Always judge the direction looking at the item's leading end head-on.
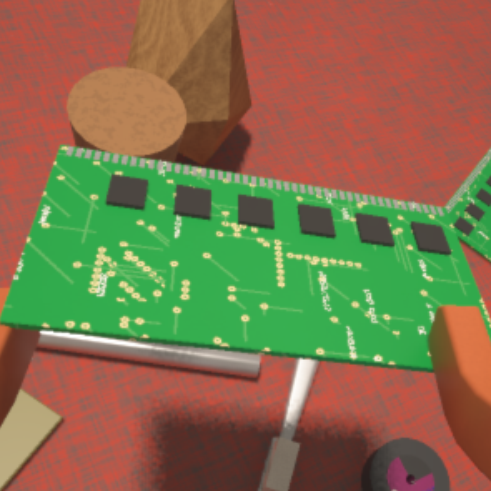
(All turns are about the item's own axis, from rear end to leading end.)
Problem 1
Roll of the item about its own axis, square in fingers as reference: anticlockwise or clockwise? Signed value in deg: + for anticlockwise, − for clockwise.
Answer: 10
